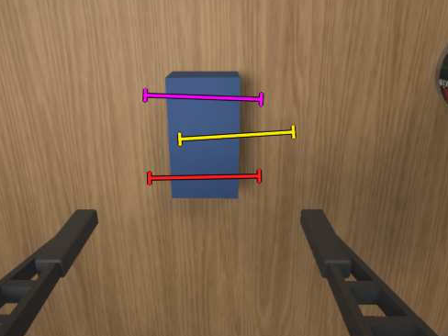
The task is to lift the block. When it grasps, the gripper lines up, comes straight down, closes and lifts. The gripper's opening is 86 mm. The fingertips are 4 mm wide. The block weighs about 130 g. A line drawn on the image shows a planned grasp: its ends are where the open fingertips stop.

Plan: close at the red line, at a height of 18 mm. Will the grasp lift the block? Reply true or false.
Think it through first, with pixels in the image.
Open fingertips: (149, 178) and (259, 176)
Way in: clear.
The fingers overlap it by 14 mm from their tips.
Width at the pads: 49 mm
Once gripped, the pads press on it head-on.
Weight: about 130 g
Center of mass: (204, 134), 35 mm horizontally from the middle of where it's gripped
The pads can hold that.
Answer: true
